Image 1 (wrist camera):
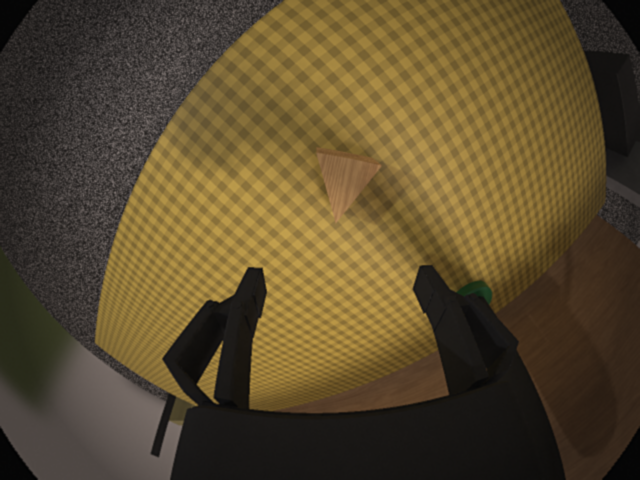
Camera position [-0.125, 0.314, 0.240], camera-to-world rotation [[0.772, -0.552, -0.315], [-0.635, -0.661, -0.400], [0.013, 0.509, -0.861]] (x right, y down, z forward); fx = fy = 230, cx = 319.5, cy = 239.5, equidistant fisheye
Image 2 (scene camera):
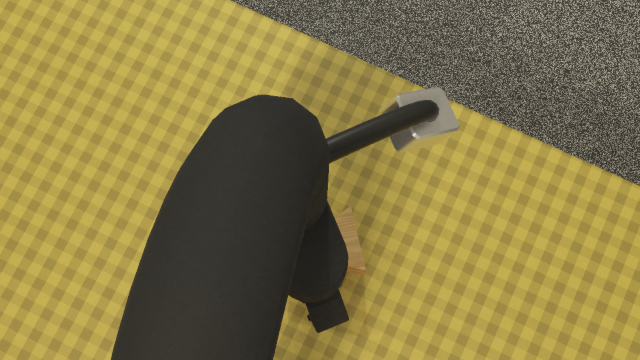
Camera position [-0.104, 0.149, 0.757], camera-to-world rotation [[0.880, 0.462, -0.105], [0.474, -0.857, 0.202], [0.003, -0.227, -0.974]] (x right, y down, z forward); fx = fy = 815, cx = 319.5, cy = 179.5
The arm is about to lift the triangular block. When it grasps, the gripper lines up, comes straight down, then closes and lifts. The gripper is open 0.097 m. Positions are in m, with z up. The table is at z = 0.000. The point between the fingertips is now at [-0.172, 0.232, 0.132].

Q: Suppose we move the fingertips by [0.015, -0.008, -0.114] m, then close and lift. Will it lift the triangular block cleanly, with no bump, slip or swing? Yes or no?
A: Yes

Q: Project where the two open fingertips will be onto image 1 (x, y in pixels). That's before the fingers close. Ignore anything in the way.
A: [301, 204] and [392, 205]
